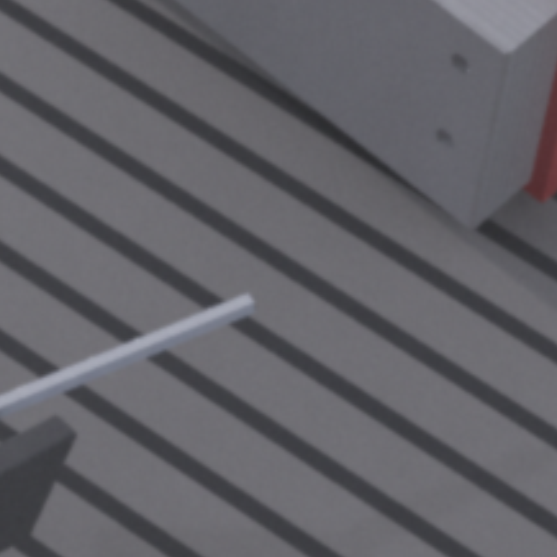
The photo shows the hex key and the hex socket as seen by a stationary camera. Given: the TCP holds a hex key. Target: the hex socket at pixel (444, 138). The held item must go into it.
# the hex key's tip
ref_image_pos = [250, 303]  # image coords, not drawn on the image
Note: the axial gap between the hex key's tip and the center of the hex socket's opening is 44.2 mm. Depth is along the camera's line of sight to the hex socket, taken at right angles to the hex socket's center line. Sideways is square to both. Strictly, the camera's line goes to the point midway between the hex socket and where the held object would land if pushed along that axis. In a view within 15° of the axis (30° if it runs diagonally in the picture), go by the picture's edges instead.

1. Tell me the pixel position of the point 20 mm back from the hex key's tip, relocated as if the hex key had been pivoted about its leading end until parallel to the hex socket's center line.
[147, 390]
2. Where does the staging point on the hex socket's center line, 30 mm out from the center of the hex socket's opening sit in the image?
[301, 260]
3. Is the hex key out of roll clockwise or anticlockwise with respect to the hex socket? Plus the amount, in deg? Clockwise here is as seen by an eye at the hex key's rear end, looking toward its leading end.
Can't tell exactly from this view: probably between 44° clockwise and 9° anticlockwise. A closer look or another angle would help.
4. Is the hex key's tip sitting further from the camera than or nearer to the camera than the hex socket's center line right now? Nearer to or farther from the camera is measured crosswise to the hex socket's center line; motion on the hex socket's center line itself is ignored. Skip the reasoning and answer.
nearer
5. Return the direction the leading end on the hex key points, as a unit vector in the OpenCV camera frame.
[0.87, -0.31, 0.39]
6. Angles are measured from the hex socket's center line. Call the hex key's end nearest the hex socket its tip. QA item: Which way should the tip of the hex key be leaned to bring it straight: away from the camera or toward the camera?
The tip should be leaned 6° away from the camera.
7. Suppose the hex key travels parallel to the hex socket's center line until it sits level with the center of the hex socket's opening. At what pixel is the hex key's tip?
[465, 120]
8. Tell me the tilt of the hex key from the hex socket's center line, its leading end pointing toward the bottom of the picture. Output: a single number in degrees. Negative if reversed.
16
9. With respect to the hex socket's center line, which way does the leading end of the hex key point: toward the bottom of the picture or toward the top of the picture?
down
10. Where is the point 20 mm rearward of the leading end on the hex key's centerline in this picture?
[119, 357]
